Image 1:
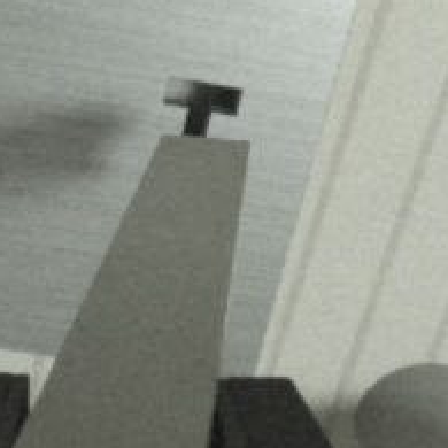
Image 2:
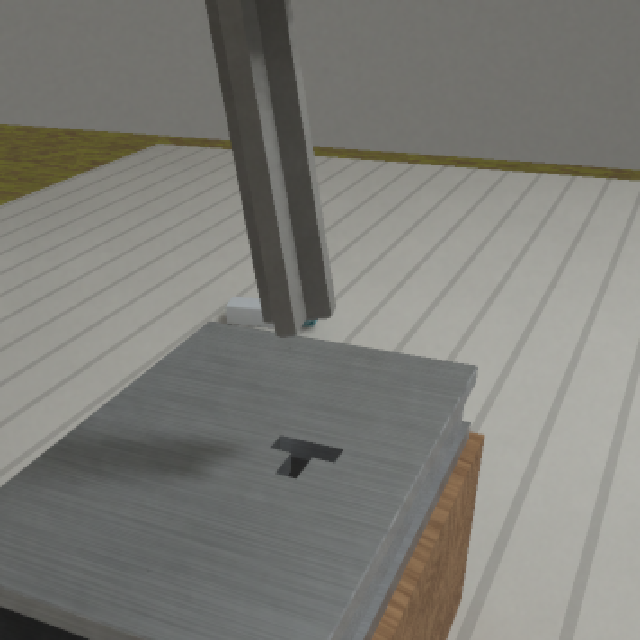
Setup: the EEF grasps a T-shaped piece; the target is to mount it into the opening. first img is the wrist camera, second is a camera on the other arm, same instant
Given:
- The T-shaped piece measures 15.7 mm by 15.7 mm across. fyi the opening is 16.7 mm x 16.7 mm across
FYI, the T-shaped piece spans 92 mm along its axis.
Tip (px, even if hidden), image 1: (204, 176)
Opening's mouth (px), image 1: (198, 117)
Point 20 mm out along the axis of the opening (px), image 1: (205, 151)
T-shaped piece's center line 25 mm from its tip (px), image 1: (188, 234)
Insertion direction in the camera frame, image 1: [0.01, -0.33, 0.94]
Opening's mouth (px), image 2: (299, 458)
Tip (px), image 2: (295, 325)
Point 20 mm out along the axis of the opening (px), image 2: (300, 384)
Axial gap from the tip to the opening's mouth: 3.42 cm
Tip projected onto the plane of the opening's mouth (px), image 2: (293, 456)
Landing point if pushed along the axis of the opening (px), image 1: (191, 115)
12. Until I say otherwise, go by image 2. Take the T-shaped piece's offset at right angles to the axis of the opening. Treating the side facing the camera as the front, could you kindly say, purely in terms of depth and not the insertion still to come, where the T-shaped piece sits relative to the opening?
Behind it
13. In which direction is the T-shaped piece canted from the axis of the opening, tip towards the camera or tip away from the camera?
Towards
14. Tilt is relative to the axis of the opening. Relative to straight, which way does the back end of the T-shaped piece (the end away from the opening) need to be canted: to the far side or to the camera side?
Camera side
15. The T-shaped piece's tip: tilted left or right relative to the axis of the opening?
Right
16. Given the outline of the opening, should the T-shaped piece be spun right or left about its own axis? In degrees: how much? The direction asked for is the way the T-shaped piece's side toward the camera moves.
9.1° left
